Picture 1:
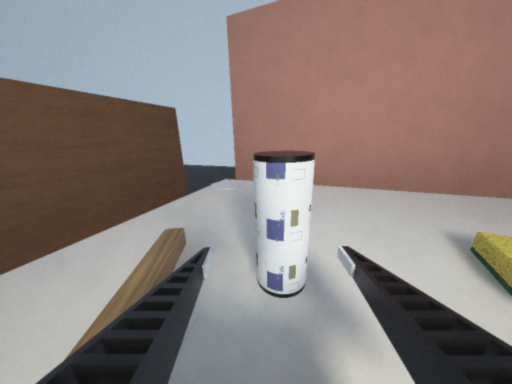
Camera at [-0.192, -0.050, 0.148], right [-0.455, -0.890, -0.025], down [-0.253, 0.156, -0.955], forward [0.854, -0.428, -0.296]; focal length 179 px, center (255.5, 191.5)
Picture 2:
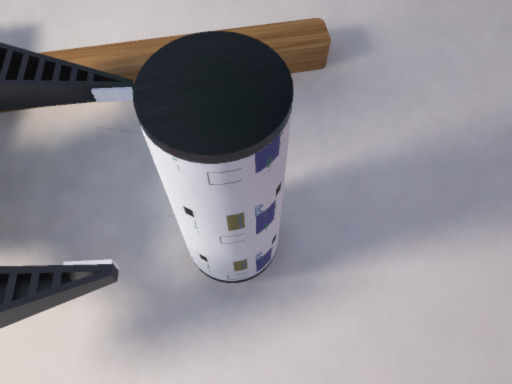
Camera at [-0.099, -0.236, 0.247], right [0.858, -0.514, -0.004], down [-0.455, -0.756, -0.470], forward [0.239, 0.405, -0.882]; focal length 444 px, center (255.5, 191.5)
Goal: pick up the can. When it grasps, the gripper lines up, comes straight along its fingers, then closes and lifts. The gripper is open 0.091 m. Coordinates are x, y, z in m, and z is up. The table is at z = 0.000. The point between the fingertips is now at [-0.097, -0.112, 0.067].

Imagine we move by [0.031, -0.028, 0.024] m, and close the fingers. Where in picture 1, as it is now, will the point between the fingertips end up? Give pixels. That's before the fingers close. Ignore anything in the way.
[282, 201]

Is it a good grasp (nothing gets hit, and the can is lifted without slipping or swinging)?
Yes

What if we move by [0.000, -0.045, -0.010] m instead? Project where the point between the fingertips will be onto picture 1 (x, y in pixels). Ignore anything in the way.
[319, 245]

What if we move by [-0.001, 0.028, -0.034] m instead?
[242, 303]

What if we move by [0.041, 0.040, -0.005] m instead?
[208, 245]

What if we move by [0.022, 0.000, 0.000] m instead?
[260, 237]

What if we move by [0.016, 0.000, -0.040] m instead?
[265, 280]

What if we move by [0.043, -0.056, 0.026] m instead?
[298, 192]
